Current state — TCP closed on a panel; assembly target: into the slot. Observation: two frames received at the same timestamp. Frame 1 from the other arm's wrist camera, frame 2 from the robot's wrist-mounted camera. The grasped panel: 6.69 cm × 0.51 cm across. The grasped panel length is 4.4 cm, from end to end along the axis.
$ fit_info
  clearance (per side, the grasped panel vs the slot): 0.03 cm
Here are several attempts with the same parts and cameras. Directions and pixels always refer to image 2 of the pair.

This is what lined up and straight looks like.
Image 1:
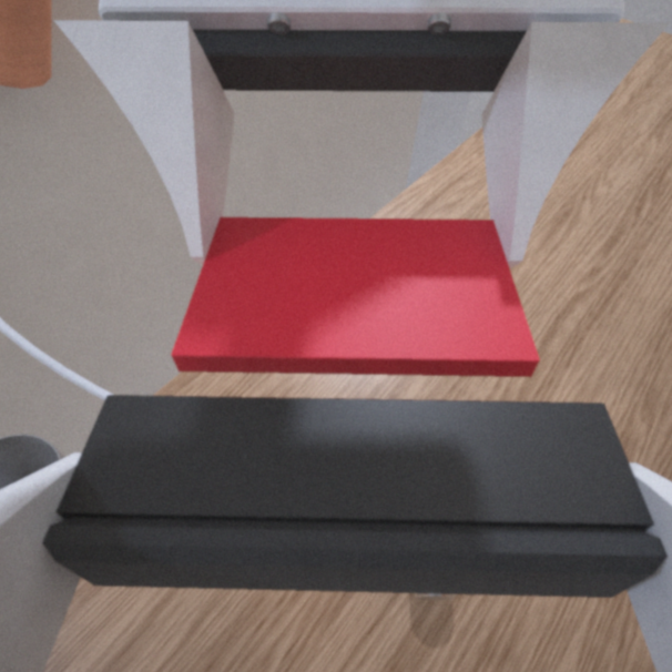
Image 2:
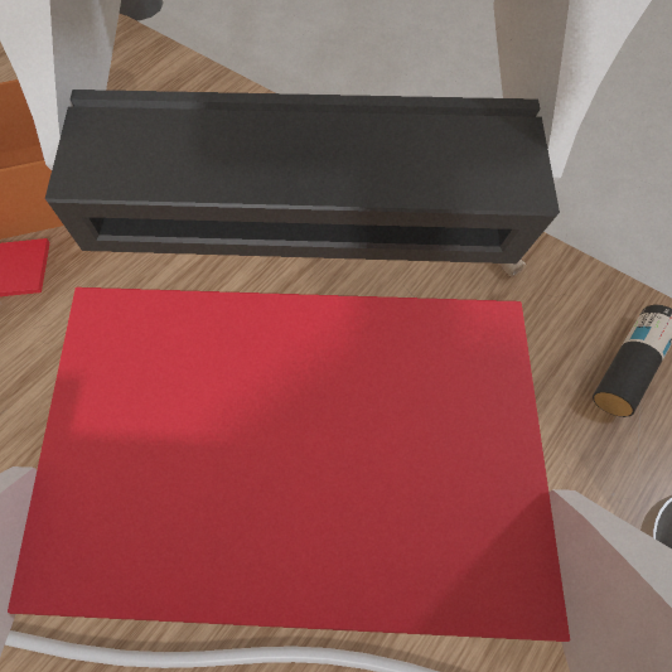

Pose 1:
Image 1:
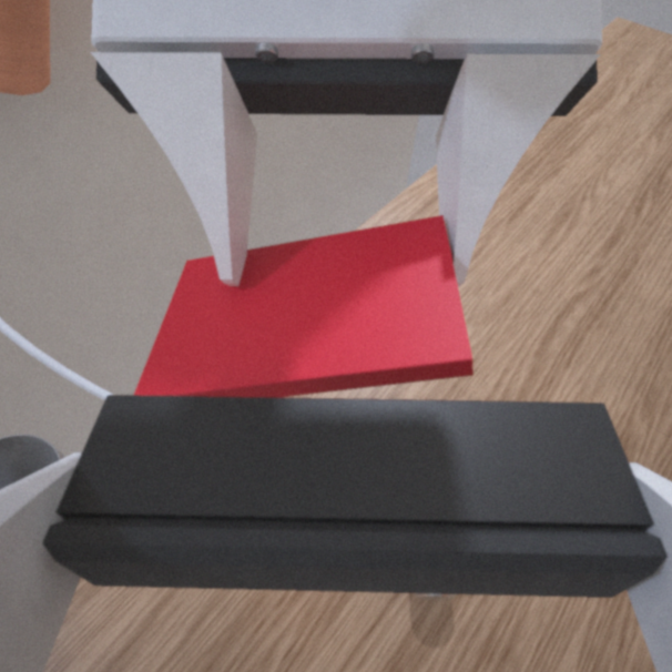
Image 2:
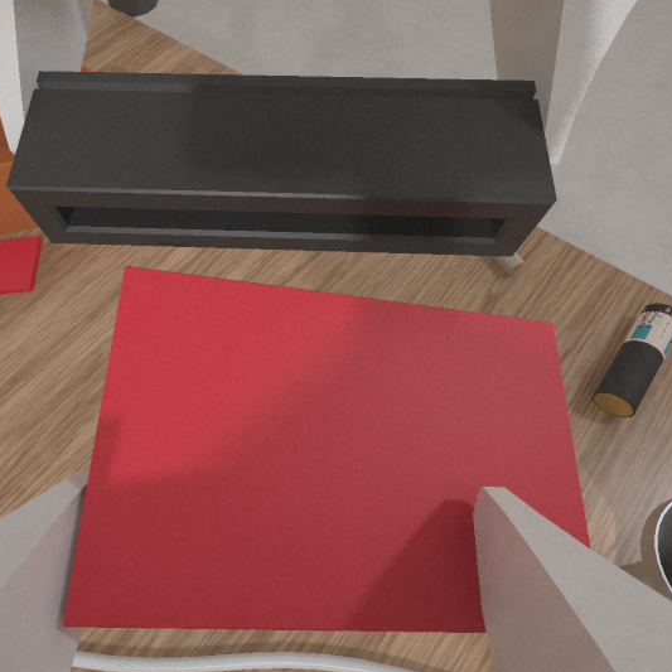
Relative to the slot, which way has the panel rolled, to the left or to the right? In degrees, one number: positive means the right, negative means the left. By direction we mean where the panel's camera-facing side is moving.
13
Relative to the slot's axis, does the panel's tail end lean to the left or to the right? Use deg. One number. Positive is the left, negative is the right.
0
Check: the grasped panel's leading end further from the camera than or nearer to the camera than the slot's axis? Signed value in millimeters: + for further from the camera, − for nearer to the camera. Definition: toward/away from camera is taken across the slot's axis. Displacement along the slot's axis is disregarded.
6
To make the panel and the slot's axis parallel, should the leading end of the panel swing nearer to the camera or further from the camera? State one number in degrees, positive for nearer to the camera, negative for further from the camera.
0
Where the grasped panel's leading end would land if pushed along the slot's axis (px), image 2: (348, 245)
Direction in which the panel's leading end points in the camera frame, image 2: [0.04, -0.93, 0.38]
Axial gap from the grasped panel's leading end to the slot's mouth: 10 mm

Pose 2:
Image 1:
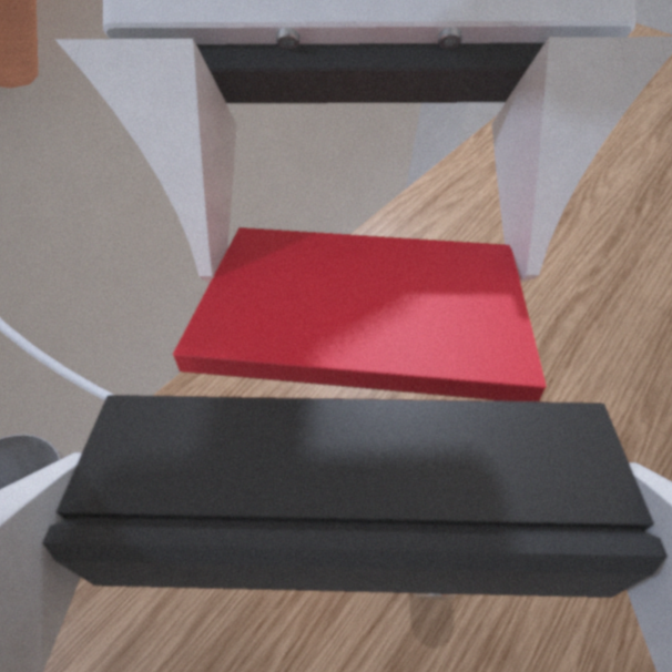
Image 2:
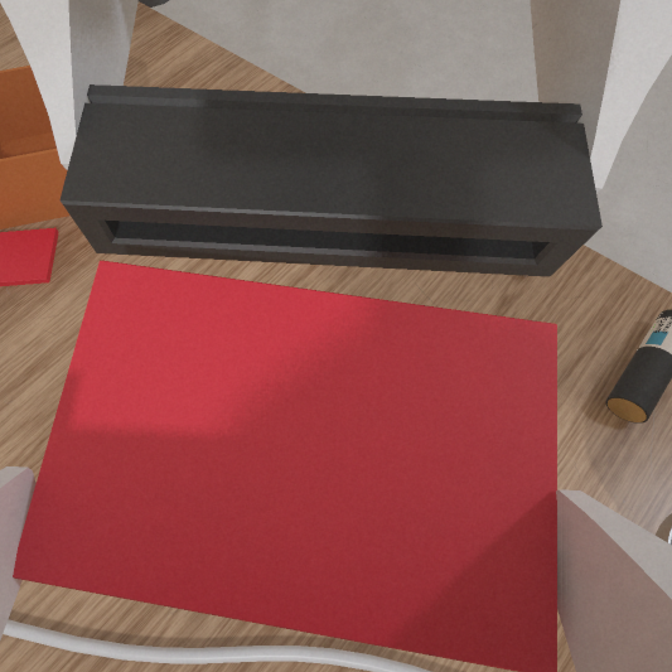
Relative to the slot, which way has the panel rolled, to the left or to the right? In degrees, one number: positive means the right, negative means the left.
0
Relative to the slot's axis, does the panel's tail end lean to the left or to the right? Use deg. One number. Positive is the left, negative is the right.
5
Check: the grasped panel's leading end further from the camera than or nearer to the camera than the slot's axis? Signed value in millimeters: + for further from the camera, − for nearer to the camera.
0
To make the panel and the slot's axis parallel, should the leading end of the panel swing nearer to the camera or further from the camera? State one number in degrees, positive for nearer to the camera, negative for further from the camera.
-3
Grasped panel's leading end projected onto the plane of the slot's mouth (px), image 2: (323, 243)
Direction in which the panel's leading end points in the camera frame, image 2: [0.16, -0.94, 0.29]
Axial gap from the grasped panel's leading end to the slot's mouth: 9 mm

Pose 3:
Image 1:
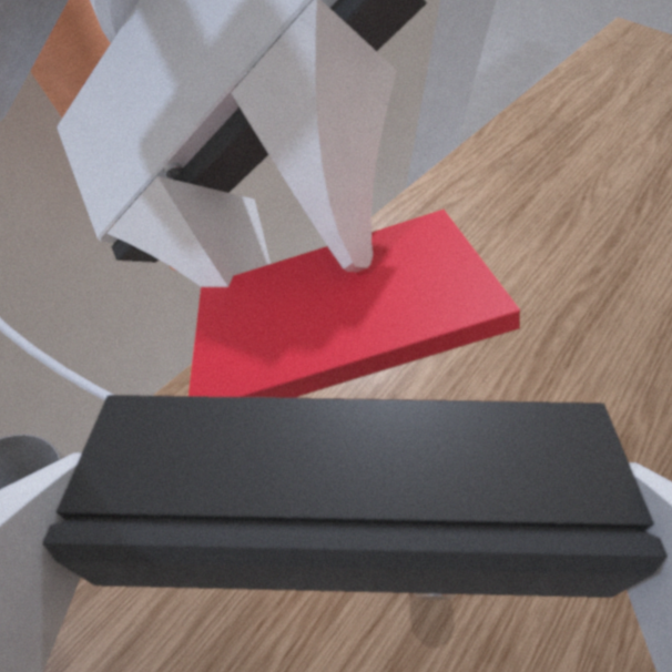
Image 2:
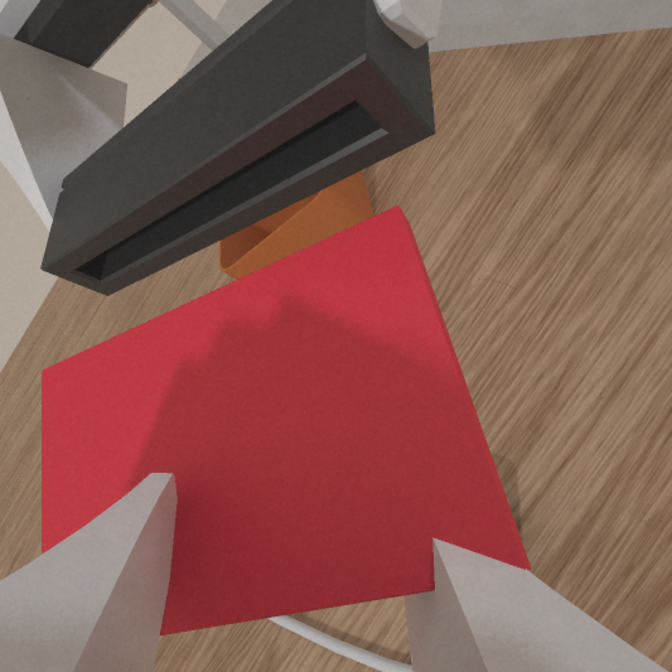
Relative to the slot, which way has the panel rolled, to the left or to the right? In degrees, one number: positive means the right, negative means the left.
13
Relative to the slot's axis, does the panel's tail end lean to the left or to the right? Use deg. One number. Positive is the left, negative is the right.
-13
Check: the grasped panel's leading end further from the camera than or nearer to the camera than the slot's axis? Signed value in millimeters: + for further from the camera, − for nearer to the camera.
2
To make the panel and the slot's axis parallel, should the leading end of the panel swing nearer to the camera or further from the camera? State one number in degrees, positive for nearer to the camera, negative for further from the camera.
5
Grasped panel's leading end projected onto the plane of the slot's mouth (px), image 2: (210, 229)
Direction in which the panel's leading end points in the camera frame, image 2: [-0.19, -0.89, 0.41]
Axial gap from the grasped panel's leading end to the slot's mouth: 14 mm

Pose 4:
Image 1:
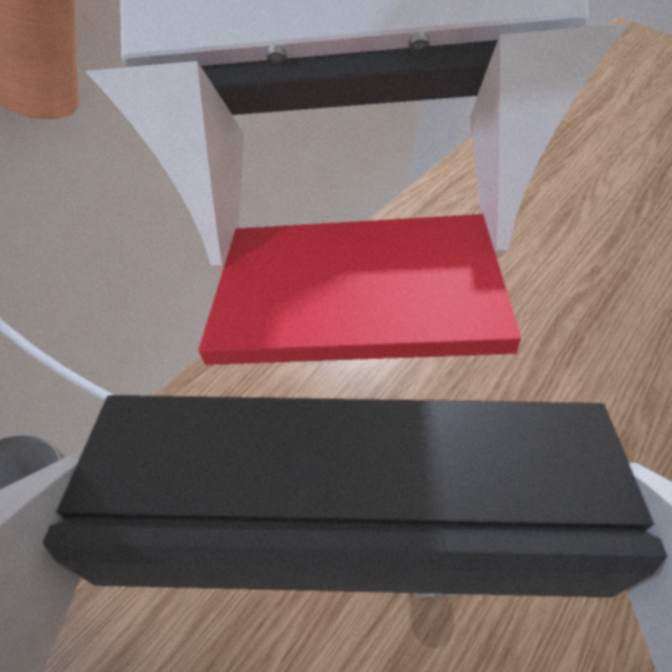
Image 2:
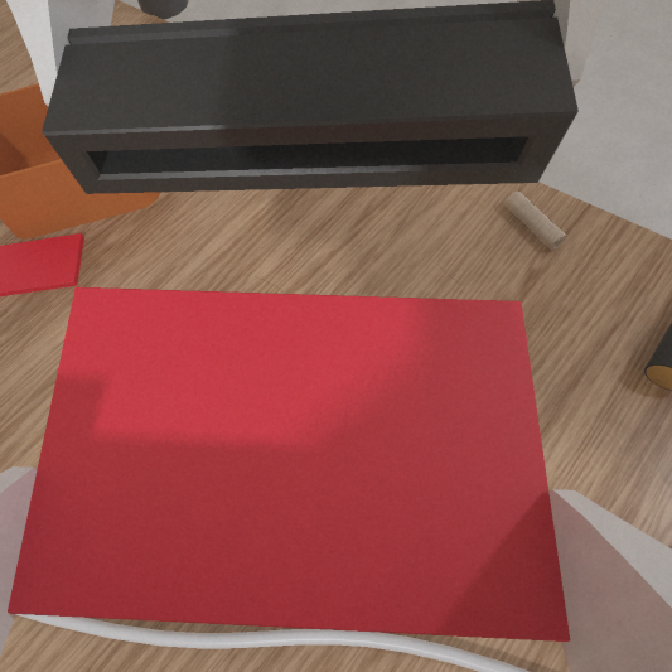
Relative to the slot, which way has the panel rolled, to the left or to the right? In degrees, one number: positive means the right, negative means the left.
5
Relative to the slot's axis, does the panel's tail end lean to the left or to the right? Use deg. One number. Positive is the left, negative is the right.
0
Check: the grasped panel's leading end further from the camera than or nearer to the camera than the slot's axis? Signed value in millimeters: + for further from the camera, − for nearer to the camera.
7
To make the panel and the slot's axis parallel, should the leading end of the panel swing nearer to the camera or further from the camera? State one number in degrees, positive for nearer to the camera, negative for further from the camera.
0
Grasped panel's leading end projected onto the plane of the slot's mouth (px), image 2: (299, 188)
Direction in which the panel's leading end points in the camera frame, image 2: [0.04, -0.93, 0.38]
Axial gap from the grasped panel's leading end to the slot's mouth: 21 mm
